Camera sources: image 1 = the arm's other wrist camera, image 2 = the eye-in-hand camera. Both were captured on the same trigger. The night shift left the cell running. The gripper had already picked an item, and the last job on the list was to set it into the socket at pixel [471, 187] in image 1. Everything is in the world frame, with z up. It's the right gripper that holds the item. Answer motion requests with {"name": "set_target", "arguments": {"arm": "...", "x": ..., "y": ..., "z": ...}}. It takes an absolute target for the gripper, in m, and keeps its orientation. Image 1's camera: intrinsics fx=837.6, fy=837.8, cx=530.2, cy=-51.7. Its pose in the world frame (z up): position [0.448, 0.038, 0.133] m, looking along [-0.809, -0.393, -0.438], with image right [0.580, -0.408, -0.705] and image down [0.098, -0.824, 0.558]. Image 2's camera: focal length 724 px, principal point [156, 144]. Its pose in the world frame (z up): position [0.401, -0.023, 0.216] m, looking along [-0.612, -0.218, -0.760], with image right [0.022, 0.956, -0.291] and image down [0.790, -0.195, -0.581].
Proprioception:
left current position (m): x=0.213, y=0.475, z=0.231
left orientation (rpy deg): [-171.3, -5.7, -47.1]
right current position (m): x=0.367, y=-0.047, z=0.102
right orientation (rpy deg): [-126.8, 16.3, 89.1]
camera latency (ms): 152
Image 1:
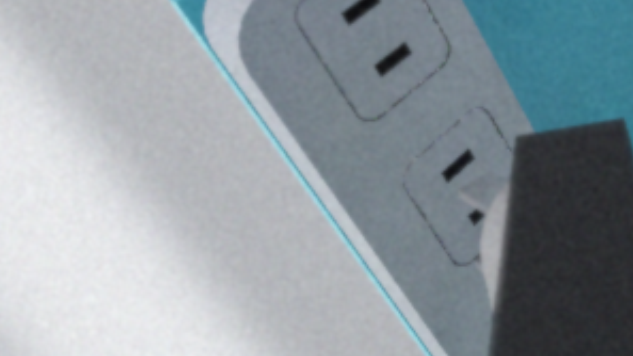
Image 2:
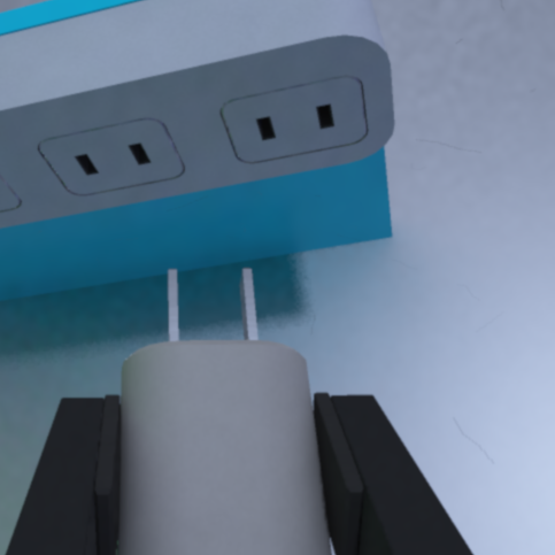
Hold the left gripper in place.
{"name": "set_target", "arguments": {"arm": "left", "x": 0.213, "y": 0.475, "z": 0.231}}
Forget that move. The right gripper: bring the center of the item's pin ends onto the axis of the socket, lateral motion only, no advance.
{"name": "set_target", "arguments": {"arm": "right", "x": 0.367, "y": -0.070, "z": 0.090}}
